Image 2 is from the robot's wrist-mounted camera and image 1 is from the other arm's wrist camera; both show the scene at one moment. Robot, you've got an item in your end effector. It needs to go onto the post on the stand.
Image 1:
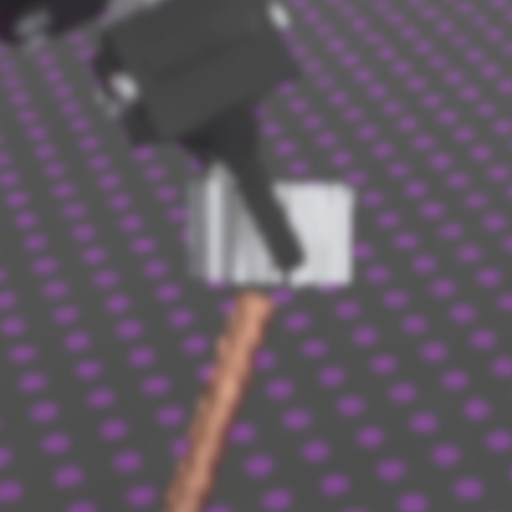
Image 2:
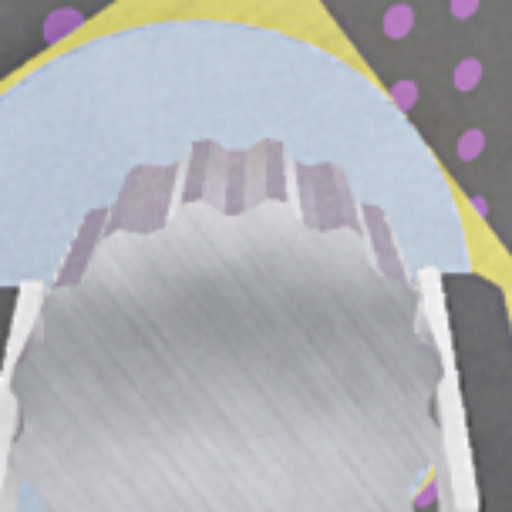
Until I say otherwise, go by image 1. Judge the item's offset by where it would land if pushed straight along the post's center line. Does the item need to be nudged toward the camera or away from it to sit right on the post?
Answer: Away from it
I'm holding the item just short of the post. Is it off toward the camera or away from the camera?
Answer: It's off toward the camera.
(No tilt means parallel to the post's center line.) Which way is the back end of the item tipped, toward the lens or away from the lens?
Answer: Away from the lens
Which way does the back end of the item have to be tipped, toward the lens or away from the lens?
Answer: Toward the lens
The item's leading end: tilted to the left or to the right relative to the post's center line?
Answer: Right
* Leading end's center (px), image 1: (268, 277)
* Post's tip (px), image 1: (258, 296)
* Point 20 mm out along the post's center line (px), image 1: (297, 184)
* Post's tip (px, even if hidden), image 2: (180, 313)
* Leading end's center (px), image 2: (234, 314)
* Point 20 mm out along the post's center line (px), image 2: (212, 340)
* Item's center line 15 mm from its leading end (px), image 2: (231, 413)
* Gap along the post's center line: 4 mm
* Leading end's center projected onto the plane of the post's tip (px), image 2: (226, 309)
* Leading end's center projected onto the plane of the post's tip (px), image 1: (260, 301)
